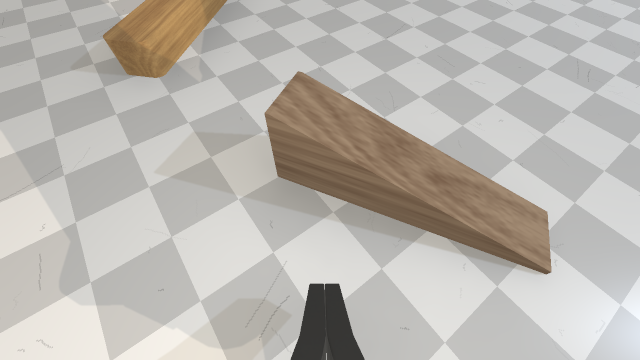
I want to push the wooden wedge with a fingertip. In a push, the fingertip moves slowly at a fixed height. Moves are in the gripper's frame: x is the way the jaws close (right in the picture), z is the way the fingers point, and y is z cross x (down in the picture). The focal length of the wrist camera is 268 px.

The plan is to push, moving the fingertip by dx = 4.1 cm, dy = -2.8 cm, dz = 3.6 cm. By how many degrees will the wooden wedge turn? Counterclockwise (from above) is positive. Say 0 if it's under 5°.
19

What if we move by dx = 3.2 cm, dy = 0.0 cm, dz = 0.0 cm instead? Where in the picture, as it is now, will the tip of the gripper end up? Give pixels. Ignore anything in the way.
(424, 295)

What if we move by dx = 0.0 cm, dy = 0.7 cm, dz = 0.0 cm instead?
(324, 313)

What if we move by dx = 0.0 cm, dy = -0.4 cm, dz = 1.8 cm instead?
(323, 255)
